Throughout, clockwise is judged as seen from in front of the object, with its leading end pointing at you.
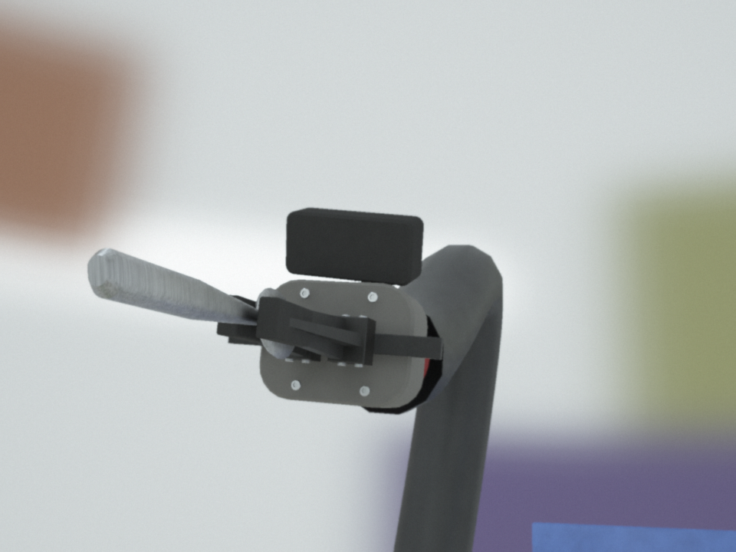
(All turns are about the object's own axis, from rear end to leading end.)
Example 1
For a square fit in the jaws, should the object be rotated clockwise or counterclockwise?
clockwise
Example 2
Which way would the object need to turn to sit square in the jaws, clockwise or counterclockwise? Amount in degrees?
12° clockwise
